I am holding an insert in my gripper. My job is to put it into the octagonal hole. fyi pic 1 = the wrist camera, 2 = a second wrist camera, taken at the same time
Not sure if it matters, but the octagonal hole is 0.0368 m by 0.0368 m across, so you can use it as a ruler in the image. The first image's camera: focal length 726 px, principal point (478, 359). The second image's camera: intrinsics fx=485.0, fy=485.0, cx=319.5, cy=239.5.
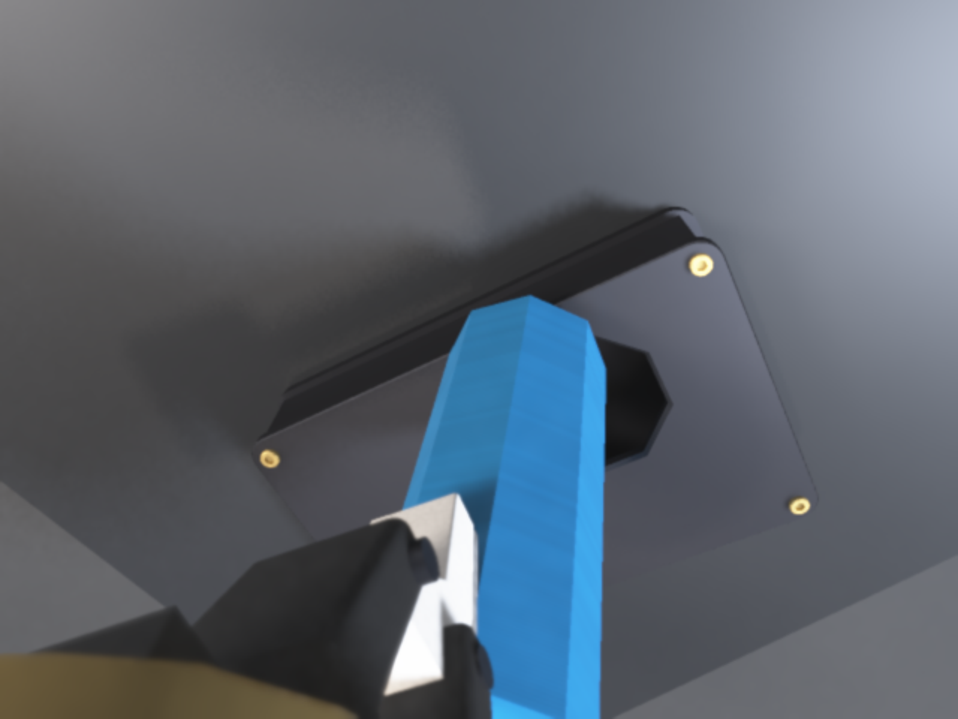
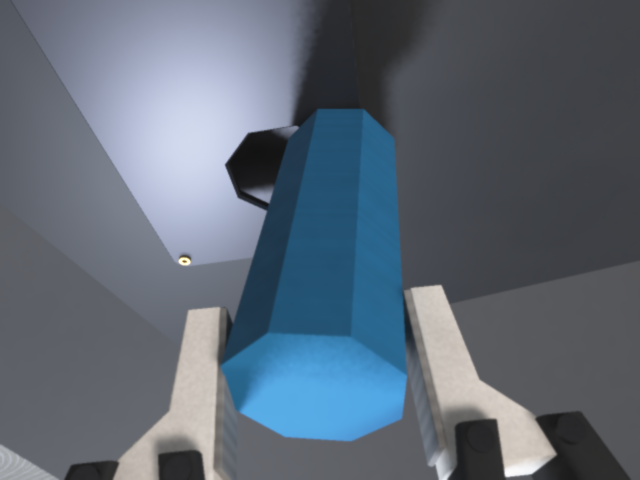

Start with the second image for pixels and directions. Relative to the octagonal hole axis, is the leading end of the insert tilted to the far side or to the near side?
far side

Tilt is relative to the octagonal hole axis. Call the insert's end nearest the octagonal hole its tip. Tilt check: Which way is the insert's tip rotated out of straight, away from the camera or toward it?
The tip is rotated 9.8° away from the camera.

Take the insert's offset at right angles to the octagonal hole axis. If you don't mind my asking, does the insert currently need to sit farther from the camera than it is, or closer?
farther

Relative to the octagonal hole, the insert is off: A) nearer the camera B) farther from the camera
A

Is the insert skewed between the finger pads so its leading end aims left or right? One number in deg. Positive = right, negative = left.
9.7

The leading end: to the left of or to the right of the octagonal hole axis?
right

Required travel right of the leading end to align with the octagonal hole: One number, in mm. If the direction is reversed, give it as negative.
-19.5

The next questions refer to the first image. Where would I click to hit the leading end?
(526, 361)

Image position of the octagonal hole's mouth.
(587, 409)

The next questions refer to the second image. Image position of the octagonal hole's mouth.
(285, 173)

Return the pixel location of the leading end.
(341, 157)

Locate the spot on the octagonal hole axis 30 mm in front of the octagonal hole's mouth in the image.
(284, 237)

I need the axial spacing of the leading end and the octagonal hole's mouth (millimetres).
4.0 mm

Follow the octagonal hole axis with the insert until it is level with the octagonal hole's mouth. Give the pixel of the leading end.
(340, 149)

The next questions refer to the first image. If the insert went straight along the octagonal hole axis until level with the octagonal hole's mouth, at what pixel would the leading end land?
(526, 354)
